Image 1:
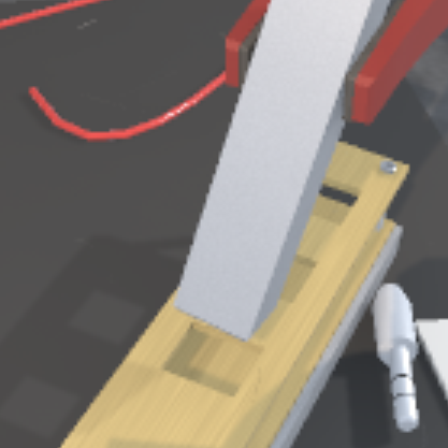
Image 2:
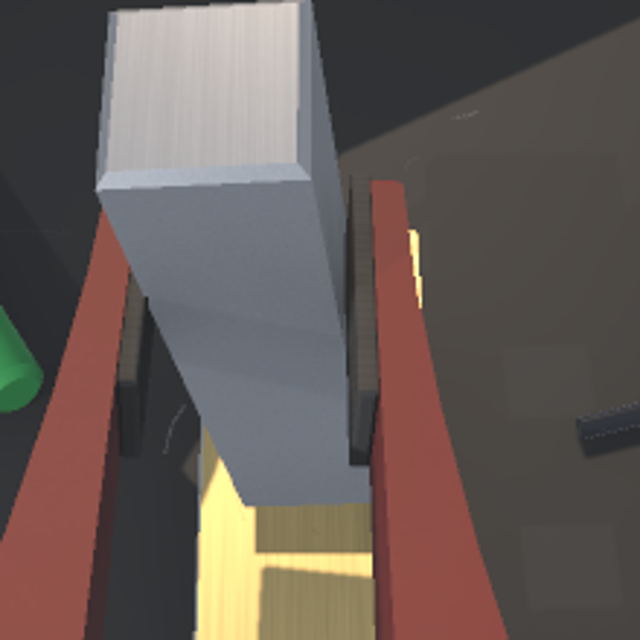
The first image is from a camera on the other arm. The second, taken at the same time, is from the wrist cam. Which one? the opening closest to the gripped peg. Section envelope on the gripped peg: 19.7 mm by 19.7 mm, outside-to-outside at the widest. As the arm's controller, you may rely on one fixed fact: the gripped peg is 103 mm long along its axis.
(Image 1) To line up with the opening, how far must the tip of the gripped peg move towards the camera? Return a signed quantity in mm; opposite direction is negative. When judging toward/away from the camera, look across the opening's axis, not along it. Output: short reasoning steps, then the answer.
Image 1: tip at [224, 310], opening at [213, 357]
Image 2: tip at [309, 445], opening at [316, 499]
Let g be the gap along the axis, d the offset away from image 1's camera, and s the offset to the right in image 1
s ≈ 1.1 mm
In image 1 it looks 11.7 mm out along the axis: 0.71 g + 0.7 d = 11.7
In image 2 it looks 8.3 mm out along the axis: 0.5 g - 0.81 d - 0.29 s = 8.3
Solving: g = 16.8 mm, d = -0.3 mm
=> -0.3

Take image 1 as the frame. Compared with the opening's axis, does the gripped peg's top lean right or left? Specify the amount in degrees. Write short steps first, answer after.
Tip at [224, 310]
50 mm back along its center line: [287, 128]
If it were straight, that would be at [247, 140]
The difference has a component of 38.7 px right
At about 4.61 px/mm, that's 38.7 / 4.61 = 8.4 mm
Its top leans asin(8.4 / 50) = 10° that way, so its tip points left
=> right, 10 degrees

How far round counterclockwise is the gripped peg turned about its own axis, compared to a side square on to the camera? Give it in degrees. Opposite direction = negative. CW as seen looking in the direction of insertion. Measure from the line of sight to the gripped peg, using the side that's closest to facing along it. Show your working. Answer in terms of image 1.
Across its tip, its midline runs from [192, 295] to [256, 326]
Square to the camera, that would run from [190, 299] to [258, 322]
So it's rolled about 12° clockwise
=> -12

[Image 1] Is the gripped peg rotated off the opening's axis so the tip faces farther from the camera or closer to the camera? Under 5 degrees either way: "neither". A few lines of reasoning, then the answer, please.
If it were straight, the gripped peg would be seen about 48° from end-on
It's seen about 59° from end-on
Its top leans 59 - 48 = 11° farther from the camera, so its tip points closer to the camera
=> closer
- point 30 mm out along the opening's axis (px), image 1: [225, 267]
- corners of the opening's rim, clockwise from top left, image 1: [193, 320], [264, 347], [233, 397], [159, 368]
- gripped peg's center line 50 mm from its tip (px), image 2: [270, 314]
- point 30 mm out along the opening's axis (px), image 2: [317, 396]
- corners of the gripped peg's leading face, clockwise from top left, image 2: [253, 394], [365, 390], [367, 497], [252, 501]
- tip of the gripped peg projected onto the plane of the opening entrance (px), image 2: [309, 500]
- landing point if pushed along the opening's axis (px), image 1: [217, 359]
